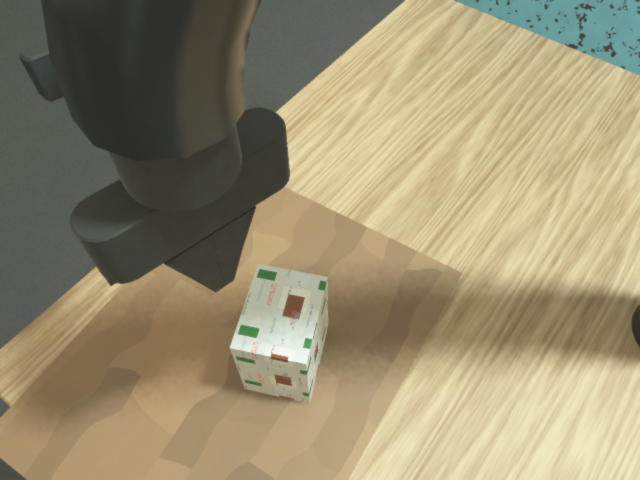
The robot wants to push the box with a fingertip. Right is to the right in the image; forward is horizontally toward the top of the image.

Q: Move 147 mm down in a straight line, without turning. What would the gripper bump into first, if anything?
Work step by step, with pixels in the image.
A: Path of the gripper's tip: (220, 281) to (247, 363)
Height above the table: 200 mm to 53 mm
After 101 mm, a finger hits the box at (231, 342).
Answer: The box
